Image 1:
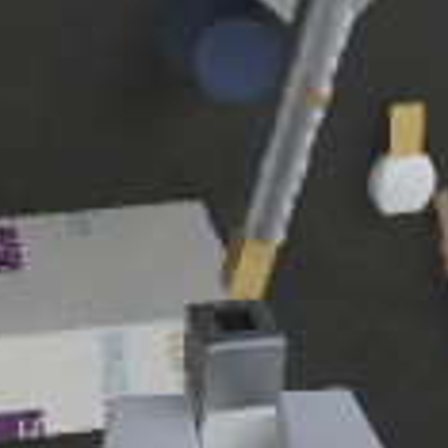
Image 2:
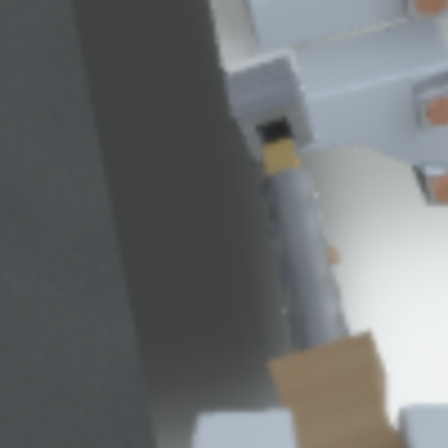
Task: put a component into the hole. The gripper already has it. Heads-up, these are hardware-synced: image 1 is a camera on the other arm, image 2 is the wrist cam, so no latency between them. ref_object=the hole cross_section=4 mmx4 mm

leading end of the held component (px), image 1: (239, 289)
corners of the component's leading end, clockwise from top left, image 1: (218, 278), (250, 280), (260, 300), (227, 297)

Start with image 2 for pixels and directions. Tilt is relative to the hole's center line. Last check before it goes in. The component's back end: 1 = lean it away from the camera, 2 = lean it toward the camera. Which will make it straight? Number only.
1

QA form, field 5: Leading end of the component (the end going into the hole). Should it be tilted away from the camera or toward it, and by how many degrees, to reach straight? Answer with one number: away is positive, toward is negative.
-12°
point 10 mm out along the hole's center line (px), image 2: (287, 189)

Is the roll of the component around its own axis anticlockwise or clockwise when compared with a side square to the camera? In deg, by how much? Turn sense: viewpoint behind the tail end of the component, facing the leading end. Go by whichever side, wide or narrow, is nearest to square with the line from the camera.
Unclear from this view: probably between 30 deg clockwise and 20 deg anticlockwise. A closer look or another angle would help.
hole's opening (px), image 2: (275, 132)
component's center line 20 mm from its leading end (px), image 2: (301, 248)
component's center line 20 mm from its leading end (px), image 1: (294, 112)
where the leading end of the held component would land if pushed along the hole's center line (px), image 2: (275, 132)

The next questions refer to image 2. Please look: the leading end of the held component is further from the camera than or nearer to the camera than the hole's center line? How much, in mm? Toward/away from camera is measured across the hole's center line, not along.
0 mm

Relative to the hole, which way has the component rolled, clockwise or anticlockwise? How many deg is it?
Can't tell exactly from this view: somewhere between 23 deg clockwise and 14 deg anticlockwise. I'd look again from closer, or from another side.
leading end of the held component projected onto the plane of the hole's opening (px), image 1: (236, 321)
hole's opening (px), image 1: (235, 320)
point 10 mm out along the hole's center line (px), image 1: (241, 236)
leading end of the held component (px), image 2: (280, 153)
